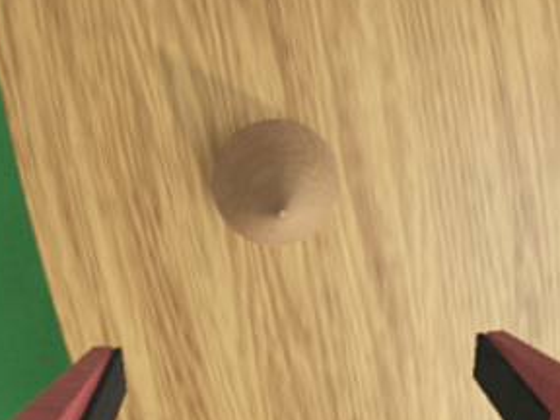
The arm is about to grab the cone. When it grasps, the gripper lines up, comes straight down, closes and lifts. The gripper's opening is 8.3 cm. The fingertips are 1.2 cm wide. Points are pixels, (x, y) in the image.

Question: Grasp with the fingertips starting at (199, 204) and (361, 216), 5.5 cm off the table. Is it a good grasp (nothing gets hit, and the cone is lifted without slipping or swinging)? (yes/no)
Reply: yes
